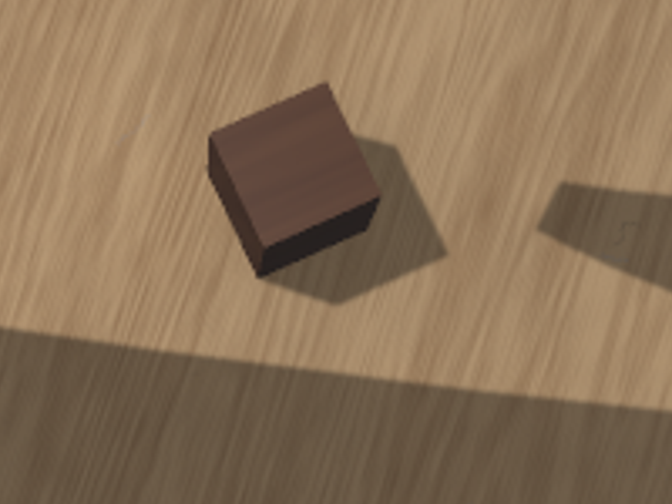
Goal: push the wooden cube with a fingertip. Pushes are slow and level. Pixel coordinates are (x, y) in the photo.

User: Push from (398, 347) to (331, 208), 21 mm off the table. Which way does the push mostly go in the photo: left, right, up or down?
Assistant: up

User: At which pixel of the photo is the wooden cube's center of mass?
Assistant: (291, 183)

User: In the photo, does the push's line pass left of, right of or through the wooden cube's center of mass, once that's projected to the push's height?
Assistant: Right of it

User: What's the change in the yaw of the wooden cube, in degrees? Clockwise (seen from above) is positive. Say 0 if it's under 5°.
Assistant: -18
